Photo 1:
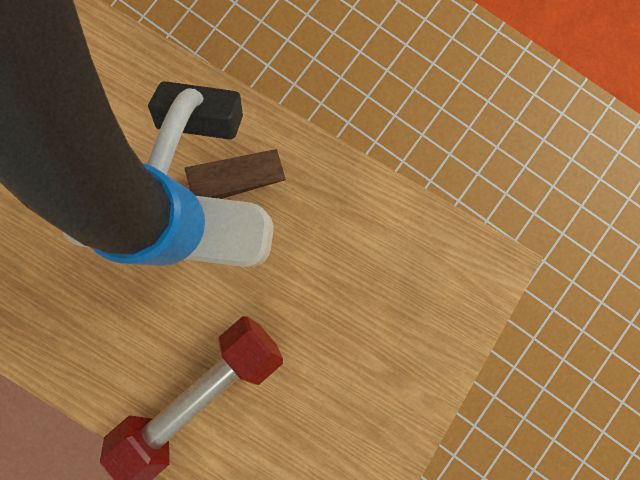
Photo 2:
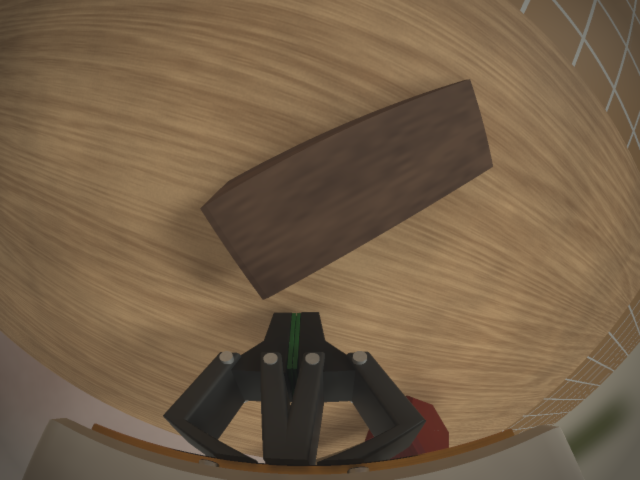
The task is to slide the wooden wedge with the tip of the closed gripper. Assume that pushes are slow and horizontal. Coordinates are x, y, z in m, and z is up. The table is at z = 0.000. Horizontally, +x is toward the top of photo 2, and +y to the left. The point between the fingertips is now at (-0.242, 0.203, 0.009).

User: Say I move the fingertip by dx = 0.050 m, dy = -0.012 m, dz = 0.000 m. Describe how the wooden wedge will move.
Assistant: It slides, and turns clockwise by about 25° (seen from above).
